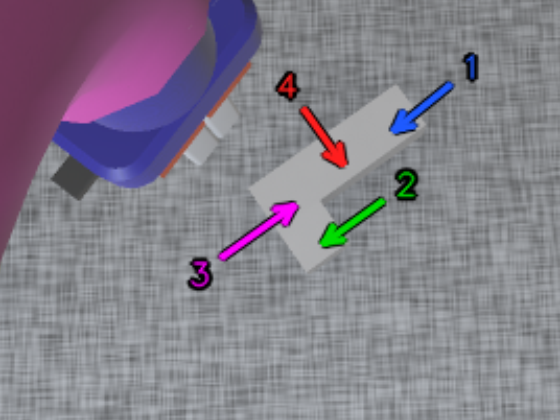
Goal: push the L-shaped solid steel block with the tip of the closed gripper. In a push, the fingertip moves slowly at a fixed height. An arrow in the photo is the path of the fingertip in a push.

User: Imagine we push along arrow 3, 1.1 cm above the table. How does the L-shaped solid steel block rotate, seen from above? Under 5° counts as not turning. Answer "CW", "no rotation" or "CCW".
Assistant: no rotation
